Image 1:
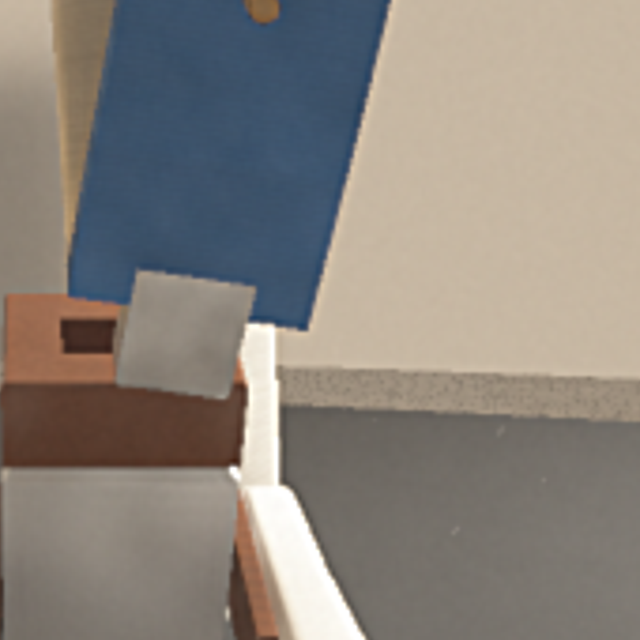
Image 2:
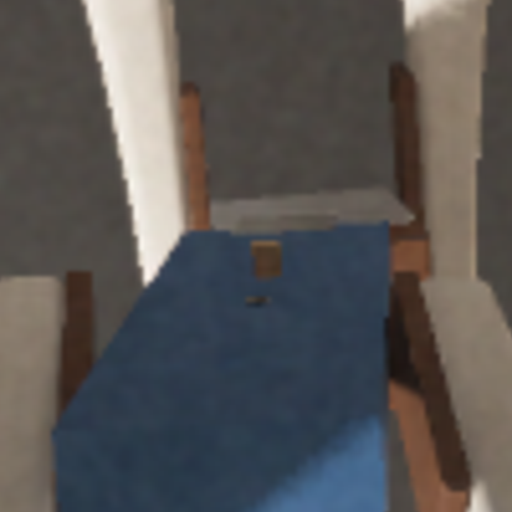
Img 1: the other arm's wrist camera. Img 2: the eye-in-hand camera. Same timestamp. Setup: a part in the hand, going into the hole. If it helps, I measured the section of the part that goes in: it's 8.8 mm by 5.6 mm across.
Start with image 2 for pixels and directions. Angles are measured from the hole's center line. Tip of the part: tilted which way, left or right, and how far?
8° to the right

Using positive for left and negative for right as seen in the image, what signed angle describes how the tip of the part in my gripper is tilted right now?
-8°

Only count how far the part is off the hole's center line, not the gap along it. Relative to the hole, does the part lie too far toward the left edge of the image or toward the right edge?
It lies too far toward the left edge.

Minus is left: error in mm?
-4 mm

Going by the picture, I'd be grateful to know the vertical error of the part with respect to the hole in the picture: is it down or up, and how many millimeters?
Up, 8 mm

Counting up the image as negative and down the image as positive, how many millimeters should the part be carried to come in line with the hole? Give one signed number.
+8 mm

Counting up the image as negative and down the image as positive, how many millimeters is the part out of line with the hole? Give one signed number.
-8 mm
